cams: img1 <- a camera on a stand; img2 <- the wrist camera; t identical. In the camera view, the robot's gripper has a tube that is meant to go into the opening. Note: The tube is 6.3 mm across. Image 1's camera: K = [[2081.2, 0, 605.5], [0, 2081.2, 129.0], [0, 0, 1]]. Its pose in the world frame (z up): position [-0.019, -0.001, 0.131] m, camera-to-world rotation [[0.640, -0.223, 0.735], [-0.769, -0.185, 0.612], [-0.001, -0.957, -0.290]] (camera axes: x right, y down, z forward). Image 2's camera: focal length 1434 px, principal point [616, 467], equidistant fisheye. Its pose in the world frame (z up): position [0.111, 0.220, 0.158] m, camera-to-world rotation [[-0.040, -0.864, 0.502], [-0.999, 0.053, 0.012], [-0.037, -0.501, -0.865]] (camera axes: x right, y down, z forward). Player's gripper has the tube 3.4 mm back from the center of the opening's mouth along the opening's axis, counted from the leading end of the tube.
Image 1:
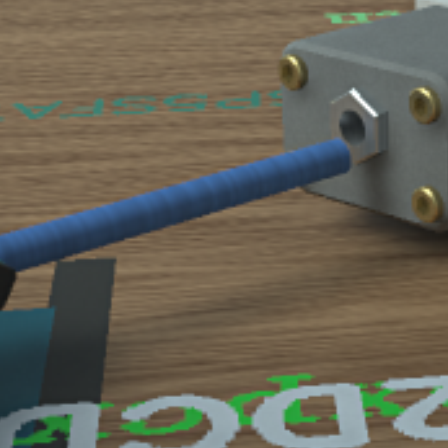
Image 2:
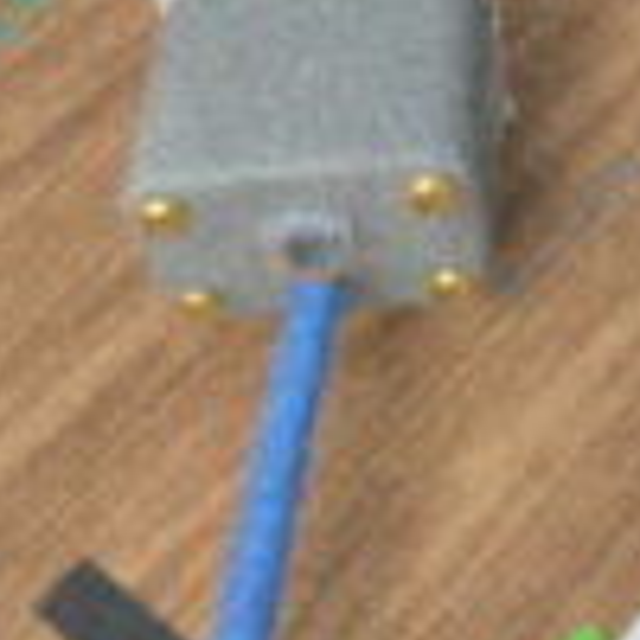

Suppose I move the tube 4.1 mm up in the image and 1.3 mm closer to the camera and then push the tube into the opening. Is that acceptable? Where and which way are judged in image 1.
Not yet. Swing the tube's rear end 8° closer to the camera, pivoting on its tip. Then make that move, and guide it straight in.
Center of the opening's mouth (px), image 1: [352, 127]
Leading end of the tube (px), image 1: [340, 155]
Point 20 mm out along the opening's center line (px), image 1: [265, 154]
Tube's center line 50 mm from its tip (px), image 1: [86, 231]
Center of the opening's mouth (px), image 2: [308, 253]
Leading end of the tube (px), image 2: [316, 296]
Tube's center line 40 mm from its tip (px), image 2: [250, 595]
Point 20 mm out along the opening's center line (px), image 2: [294, 390]
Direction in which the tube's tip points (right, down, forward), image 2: [0.09, -0.88, 0.46]
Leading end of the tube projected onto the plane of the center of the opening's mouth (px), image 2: [318, 274]
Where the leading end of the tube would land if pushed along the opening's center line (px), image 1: [354, 151]
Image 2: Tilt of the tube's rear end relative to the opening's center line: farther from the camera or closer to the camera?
Farther
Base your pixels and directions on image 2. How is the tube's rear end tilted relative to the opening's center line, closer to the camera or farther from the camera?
Farther
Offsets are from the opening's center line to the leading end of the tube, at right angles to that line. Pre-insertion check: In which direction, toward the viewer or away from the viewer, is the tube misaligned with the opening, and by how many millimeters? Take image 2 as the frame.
Away from the viewer, 4.0 mm
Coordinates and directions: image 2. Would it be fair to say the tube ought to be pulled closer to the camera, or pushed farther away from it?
pulled
